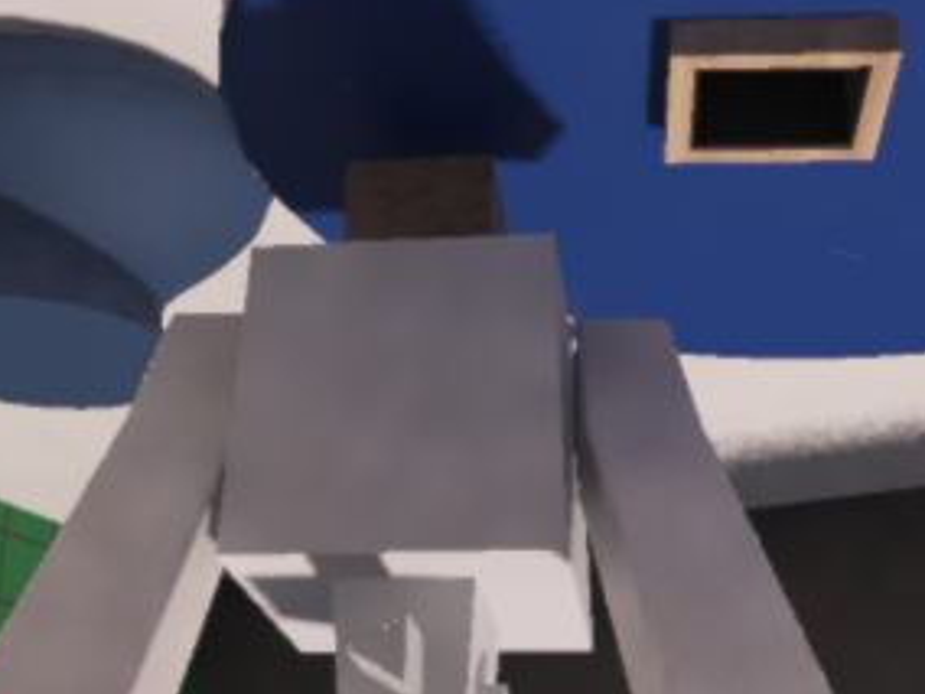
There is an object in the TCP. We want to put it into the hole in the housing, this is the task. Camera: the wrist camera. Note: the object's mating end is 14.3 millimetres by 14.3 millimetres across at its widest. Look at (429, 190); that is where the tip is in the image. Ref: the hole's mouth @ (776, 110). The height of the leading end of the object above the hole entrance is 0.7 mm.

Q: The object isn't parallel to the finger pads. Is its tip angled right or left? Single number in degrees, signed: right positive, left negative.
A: 0

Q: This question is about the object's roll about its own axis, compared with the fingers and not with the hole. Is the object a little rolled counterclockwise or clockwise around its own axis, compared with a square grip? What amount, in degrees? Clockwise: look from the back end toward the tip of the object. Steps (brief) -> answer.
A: Across its tip, its midline runs from (363, 193) to (496, 187)
Square in the fingers, that would run from (362, 189) to (497, 191)
So it's rolled about 7° counterclockwise
Answer: 7° counterclockwise

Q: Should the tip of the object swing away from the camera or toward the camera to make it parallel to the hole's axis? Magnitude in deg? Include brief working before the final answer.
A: If it were straight, the object would be seen about 63° from end-on
It's seen about 63° from end-on
Its back end leans 63 - 63 = 0°
Answer: 0°

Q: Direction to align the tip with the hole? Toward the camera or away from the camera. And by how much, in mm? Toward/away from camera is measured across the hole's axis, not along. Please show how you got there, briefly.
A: Tip at (429, 190), hole at (776, 110)
Gap along the axis ≈ 0.7 mm
Pushed straight in, it lands at (429, 183)
Its miss has a component of 70.4 px away from the camera
Scale that way ≈ 4.93 px/mm
Offset = 70.4 / 4.93 = 14.3 mm
Answer: 14.3 mm toward

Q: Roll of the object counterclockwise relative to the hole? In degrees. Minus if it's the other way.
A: 2

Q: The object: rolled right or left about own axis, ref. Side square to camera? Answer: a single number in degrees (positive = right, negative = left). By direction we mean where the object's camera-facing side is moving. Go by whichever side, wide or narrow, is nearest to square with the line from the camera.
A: -9

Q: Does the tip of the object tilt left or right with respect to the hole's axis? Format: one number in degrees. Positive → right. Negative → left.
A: -1

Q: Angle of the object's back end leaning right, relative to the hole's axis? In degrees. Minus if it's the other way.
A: 1

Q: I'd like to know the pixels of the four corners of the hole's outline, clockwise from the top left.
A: (698, 71), (868, 68), (848, 147), (692, 149)

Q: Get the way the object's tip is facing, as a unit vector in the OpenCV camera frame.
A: [0.02, -0.92, 0.39]

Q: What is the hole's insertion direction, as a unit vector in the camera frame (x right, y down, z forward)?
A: [0.04, -0.92, 0.38]

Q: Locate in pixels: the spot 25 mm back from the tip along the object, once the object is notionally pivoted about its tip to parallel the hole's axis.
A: (419, 424)
